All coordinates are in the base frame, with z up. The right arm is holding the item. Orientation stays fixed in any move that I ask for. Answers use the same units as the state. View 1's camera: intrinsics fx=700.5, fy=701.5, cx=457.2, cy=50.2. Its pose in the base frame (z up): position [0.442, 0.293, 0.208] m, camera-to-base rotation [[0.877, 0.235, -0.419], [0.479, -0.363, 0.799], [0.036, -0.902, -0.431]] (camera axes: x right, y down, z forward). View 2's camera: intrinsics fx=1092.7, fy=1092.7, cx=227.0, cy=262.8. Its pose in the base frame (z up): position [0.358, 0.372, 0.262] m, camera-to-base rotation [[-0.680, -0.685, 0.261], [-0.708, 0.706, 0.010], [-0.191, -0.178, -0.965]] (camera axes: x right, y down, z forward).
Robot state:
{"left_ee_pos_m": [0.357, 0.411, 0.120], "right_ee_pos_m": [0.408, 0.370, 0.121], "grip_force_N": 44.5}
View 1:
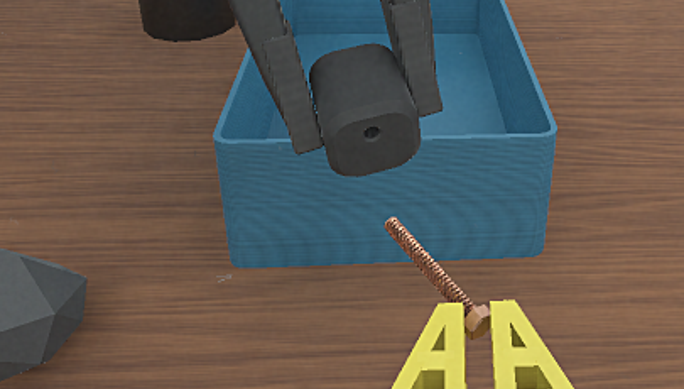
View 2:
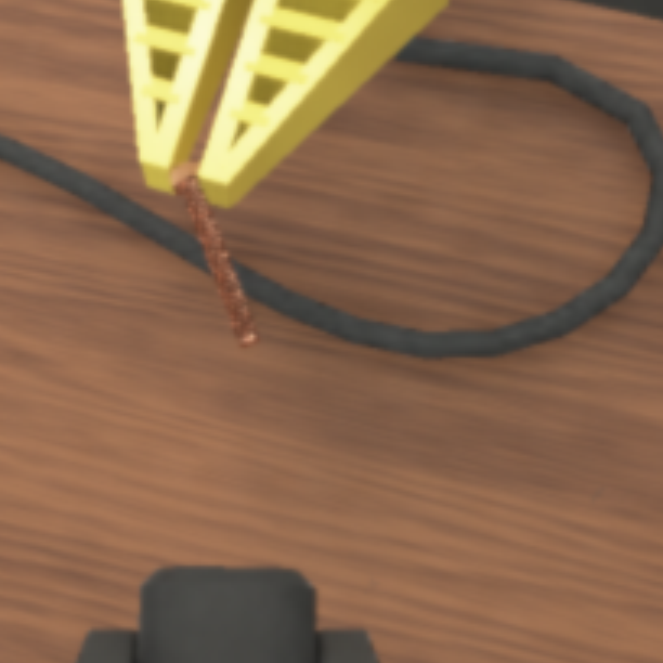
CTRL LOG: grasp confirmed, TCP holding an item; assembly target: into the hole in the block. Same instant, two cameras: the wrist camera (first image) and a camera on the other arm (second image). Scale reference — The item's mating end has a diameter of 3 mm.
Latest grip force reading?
44.5 N
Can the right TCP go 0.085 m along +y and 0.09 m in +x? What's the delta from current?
[0.090, 0.085, 0.000]
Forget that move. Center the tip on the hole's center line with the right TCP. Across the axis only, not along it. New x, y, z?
[0.409, 0.373, 0.117]
